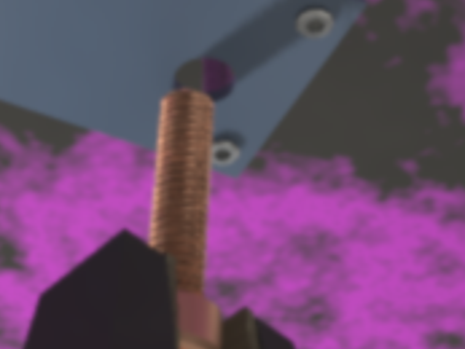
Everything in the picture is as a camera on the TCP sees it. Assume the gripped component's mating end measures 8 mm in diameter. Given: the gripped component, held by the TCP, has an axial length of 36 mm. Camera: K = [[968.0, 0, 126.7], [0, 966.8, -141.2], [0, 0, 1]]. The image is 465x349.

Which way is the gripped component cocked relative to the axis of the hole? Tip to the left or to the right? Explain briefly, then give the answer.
Tip at (187, 102)
20 mm back along its center line: (178, 229)
If it were straight, that would be at (190, 213)
The difference has a component of 12.4 px to the left
At about 7.47 px/mm, that's 12.4 / 7.47 = 1.7 mm
Its back end leans asin(1.7 / 20) = 5° that way, so its tip points to the right
Answer: right

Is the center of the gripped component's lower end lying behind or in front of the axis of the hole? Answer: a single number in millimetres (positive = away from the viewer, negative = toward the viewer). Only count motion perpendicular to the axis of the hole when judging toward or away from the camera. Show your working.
Tip at (187, 102), hole at (204, 80)
Gap along the axis ≈ 2.2 mm
Pushed straight in, it lands at (187, 92)
Its miss has a component of 11.3 px away from the viewer
Scale that way ≈ 4.82 px/mm
Offset = 11.3 / 4.82 = 2.3 mm
Answer: 2.3

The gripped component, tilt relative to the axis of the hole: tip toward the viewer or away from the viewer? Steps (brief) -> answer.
Tip at (187, 102)
20 mm back along its center line: (178, 229)
If it were straight, that would be at (190, 213)
The difference has a component of 18.3 px away from the viewer
At about 4.91 px/mm, that's 18.3 / 4.91 = 3.7 mm
Its back end leans asin(3.7 / 20) = 11° that way, so its tip points toward the viewer
Answer: toward
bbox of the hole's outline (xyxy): [173, 57, 236, 103]
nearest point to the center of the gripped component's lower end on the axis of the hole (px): (205, 91)
